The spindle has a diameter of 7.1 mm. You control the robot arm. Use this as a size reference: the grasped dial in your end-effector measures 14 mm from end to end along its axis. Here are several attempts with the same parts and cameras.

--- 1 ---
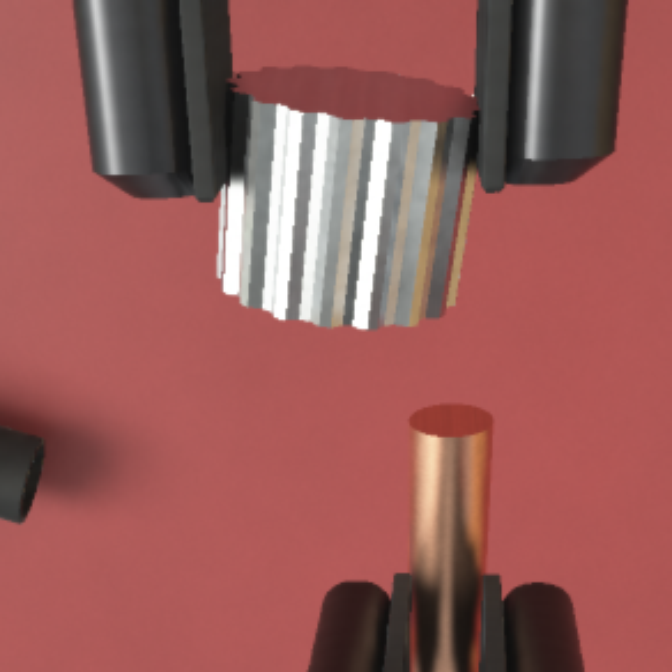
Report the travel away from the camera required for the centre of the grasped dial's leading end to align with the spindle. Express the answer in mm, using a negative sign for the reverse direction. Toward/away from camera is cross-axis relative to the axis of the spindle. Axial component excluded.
2.2

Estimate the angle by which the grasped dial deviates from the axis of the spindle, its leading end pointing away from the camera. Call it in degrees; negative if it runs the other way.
0.5

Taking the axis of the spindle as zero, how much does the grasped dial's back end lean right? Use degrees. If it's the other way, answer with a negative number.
7.6

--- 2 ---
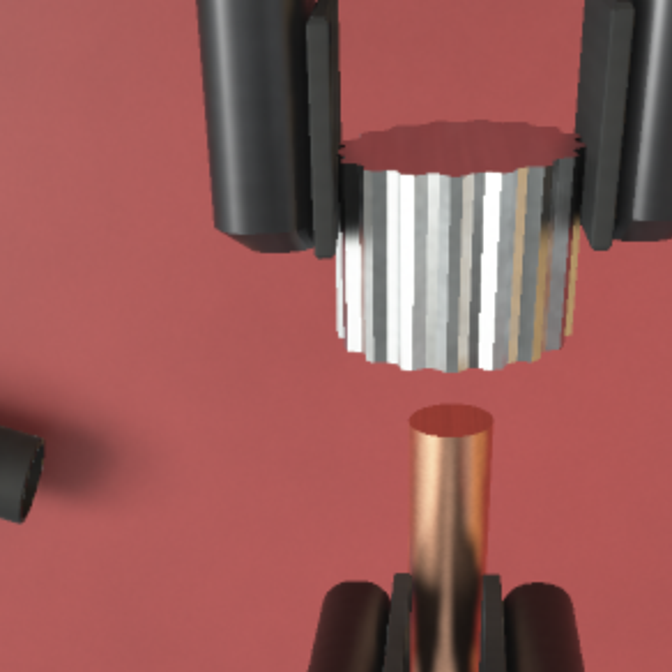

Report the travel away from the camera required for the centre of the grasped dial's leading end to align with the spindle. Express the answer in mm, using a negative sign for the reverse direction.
0.0

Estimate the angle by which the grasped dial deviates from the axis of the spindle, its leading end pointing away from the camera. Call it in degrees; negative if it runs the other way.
0.0

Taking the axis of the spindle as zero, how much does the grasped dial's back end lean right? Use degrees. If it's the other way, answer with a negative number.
0.0

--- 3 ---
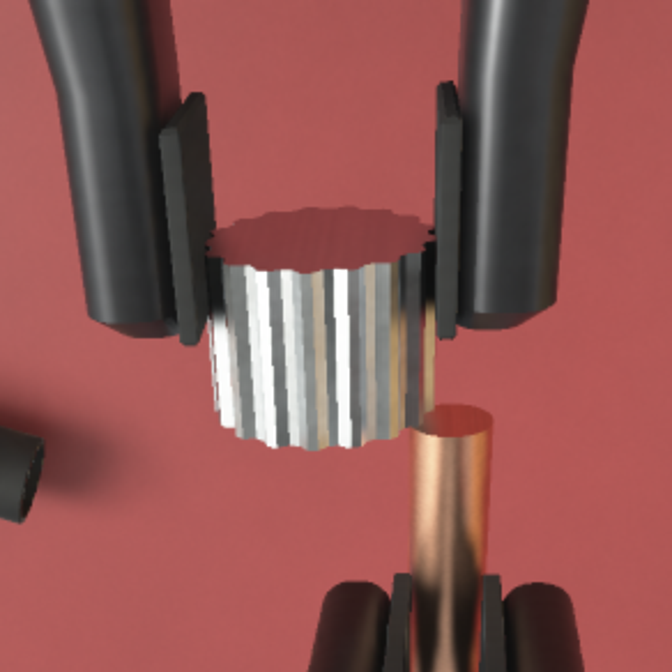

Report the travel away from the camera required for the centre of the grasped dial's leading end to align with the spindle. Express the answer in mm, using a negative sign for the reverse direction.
-1.3

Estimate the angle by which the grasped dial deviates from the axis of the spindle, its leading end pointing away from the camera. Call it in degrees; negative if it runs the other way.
0.0

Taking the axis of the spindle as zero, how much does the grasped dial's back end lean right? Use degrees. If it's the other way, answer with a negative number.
0.0

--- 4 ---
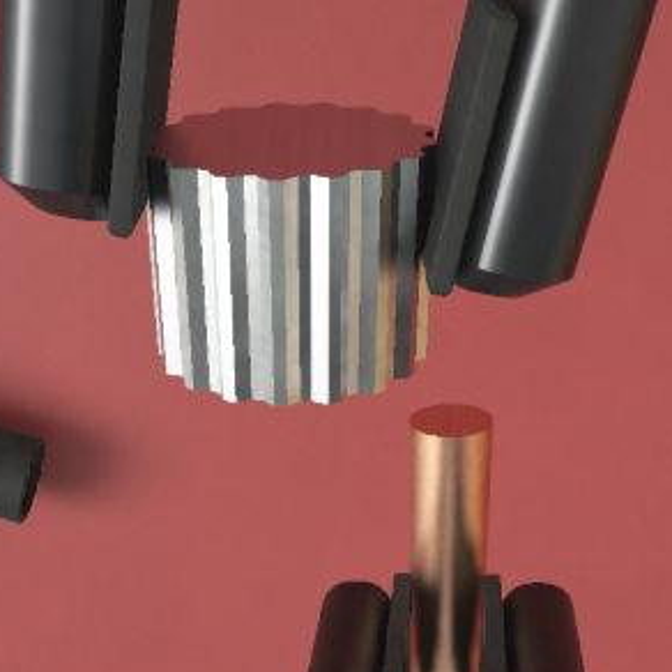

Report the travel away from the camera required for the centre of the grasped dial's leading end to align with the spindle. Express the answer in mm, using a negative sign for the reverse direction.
14.9

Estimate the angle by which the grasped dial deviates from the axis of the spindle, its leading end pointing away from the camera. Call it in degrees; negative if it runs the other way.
2.5

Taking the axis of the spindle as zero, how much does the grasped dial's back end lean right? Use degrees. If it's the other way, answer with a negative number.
2.0

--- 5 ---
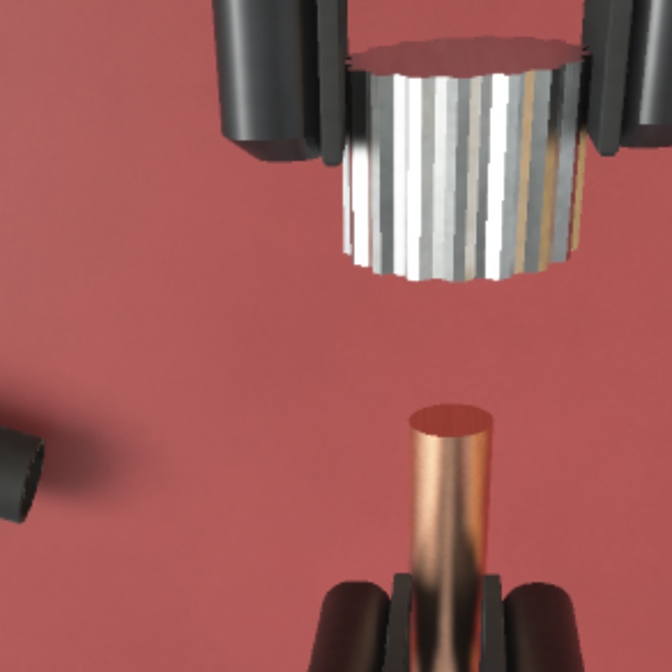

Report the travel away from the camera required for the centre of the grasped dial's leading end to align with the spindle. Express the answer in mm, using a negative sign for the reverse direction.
-4.3

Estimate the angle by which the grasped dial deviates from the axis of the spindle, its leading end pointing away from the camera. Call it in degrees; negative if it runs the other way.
0.0

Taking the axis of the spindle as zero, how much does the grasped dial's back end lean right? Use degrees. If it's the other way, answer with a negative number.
0.0

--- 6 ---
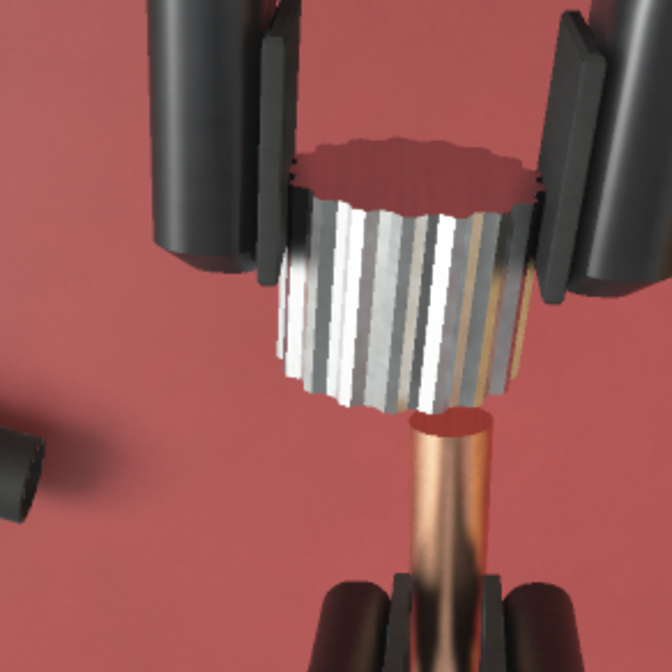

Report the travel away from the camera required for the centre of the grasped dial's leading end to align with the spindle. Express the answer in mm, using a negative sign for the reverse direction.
5.3

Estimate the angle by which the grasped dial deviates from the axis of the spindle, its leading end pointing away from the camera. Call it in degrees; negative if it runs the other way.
3.2

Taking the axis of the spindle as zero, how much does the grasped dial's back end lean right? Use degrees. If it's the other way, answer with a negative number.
5.4

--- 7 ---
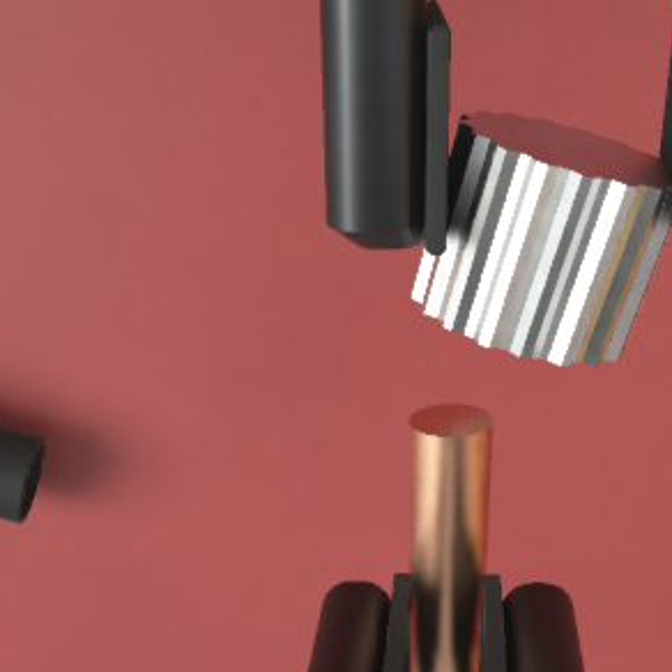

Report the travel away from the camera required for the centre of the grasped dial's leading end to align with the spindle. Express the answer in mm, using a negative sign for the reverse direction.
-6.3

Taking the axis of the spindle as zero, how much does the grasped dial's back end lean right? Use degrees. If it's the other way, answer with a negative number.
15.4
